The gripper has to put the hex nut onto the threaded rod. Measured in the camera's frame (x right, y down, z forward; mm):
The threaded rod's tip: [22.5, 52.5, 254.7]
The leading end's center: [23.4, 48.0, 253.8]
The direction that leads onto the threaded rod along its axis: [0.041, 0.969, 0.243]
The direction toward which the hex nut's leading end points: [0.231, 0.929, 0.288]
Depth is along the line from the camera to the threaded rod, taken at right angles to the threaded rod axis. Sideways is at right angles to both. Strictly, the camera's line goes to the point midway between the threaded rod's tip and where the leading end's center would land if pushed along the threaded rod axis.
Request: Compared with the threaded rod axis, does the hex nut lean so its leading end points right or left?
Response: Right
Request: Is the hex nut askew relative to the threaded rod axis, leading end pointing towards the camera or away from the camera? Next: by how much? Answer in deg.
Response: Away, 4°
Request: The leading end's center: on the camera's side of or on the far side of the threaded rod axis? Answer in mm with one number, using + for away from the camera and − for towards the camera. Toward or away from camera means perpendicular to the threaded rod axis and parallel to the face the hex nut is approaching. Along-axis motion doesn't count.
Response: +0.3
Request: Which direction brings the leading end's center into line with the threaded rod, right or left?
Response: Left
